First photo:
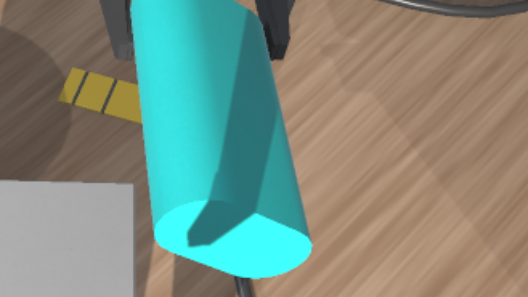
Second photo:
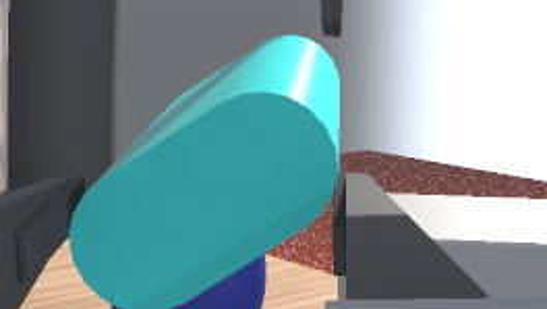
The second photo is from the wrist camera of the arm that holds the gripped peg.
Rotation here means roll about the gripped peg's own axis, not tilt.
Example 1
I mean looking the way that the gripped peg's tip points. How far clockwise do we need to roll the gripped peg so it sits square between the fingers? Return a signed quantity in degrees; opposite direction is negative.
32
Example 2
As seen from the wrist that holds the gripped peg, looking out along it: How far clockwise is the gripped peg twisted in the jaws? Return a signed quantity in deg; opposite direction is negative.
-32
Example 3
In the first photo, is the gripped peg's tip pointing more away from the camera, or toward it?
Toward
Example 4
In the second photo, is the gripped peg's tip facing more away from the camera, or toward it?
Away
